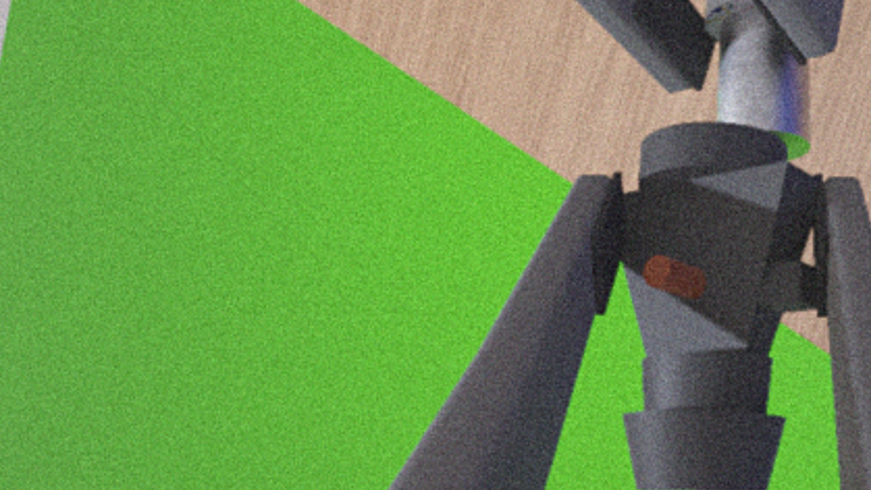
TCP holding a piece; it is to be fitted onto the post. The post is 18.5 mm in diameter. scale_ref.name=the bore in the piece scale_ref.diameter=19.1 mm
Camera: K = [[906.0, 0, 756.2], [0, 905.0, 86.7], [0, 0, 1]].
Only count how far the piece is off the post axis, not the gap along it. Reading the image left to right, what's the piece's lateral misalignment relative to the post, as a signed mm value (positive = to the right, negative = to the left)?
-9.3 mm
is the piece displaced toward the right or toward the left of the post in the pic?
toward the left
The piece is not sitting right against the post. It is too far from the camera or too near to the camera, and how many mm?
Too near to the camera, by 2.4 mm.
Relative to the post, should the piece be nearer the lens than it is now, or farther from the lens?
Farther
